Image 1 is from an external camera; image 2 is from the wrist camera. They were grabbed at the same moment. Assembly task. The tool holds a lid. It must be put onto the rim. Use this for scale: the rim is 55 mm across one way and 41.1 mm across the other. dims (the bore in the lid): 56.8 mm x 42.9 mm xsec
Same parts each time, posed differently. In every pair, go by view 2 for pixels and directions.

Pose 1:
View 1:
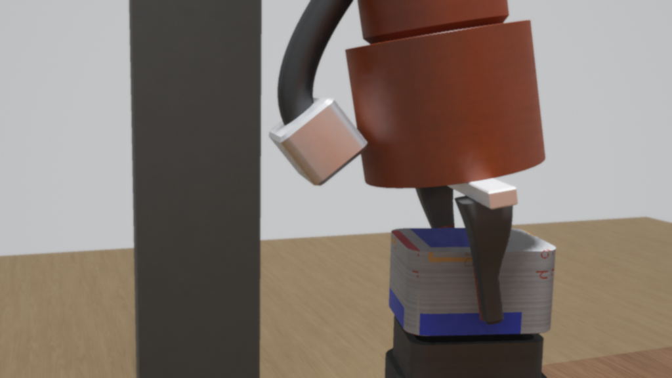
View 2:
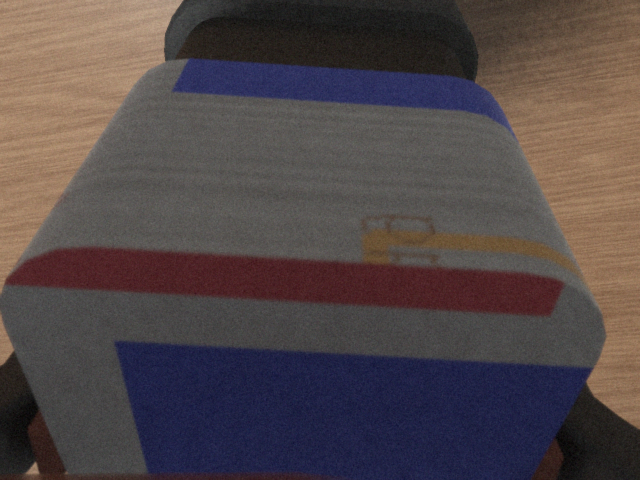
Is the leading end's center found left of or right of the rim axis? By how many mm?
0.0 mm
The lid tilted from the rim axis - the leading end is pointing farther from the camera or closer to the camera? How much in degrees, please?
0 degrees
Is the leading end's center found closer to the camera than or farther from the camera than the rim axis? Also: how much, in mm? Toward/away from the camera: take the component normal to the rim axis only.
0.0 mm
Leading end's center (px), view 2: (309, 264)
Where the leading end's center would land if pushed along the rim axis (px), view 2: (310, 245)

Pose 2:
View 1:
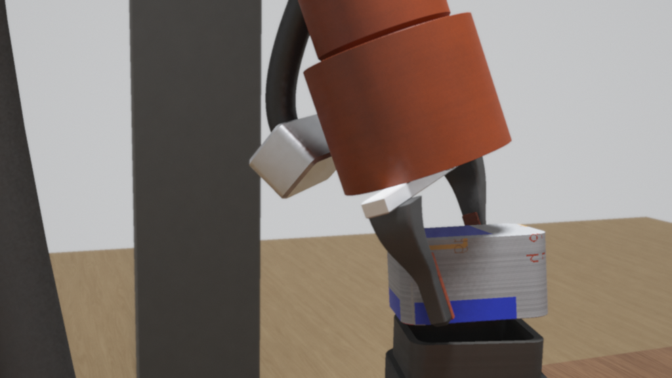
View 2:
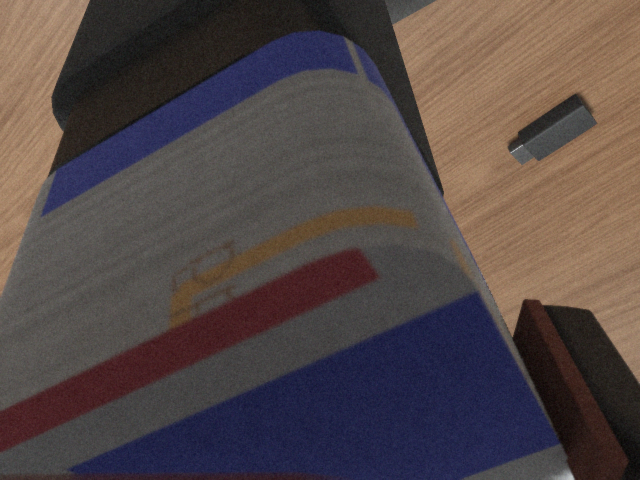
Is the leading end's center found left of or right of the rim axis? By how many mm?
Right, 3.4 mm
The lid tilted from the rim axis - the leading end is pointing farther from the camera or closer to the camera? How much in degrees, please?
Farther, 6 degrees
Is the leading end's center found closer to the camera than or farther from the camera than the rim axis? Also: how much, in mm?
Closer, 1.5 mm
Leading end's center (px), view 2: (294, 262)
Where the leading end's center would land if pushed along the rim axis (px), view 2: (292, 230)

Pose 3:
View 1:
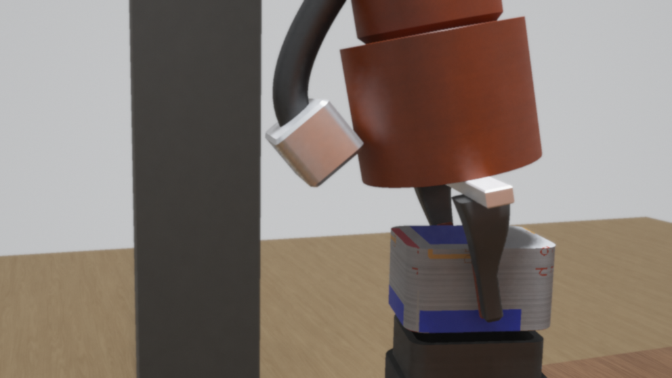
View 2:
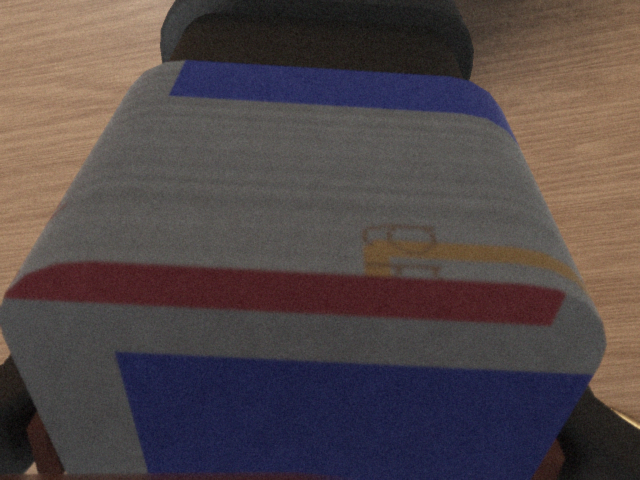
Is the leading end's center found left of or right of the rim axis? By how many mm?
Right, 0.2 mm
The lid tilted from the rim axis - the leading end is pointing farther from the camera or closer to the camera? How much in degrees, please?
0 degrees
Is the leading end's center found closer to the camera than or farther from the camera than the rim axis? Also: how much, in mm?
Closer, 0.1 mm
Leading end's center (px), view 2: (307, 263)
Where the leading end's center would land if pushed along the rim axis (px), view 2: (309, 239)

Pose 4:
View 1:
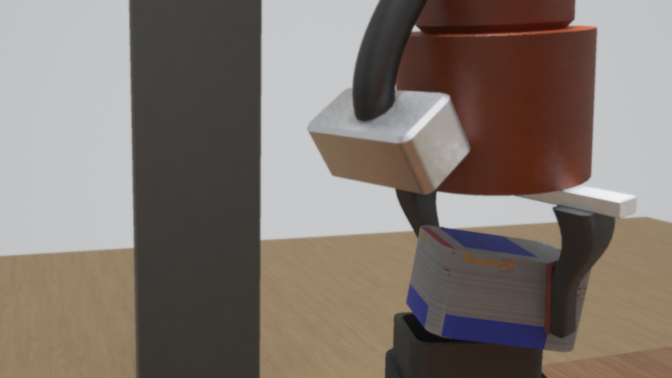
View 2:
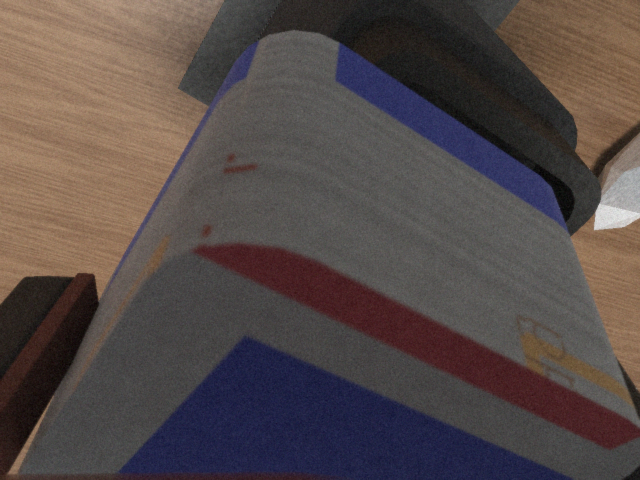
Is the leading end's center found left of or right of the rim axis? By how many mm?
Left, 12.1 mm
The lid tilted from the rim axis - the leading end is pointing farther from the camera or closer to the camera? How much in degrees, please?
Closer, 6 degrees
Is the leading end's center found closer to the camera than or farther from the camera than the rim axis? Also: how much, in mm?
Closer, 4.2 mm
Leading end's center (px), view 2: (308, 263)
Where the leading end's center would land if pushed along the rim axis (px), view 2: (308, 244)

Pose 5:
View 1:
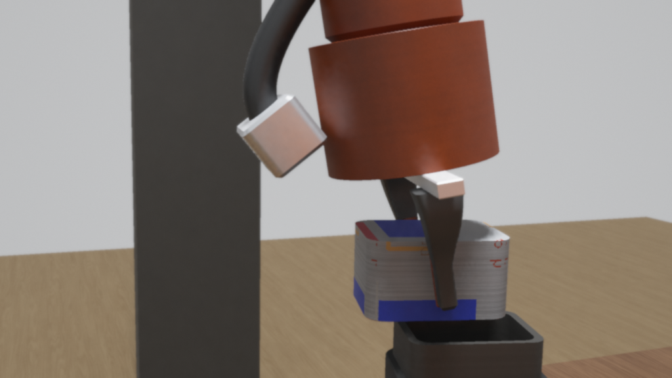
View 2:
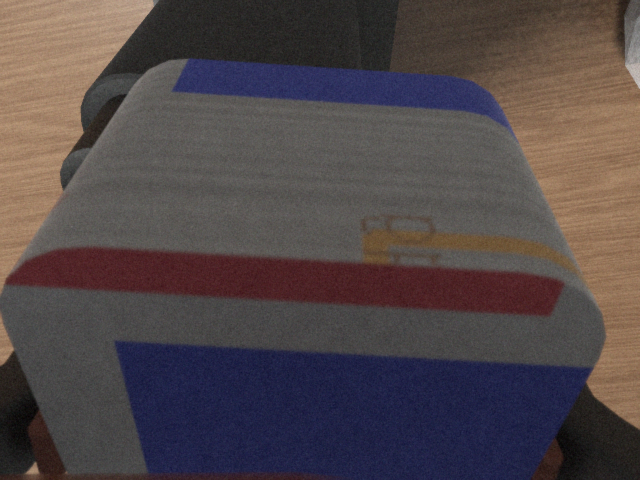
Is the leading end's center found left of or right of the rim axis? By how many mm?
Right, 13.6 mm
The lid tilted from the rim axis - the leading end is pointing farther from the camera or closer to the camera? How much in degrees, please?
0 degrees
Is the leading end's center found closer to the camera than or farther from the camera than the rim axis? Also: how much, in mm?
Closer, 15.0 mm
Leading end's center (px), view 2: (309, 264)
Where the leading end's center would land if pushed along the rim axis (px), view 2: (310, 242)
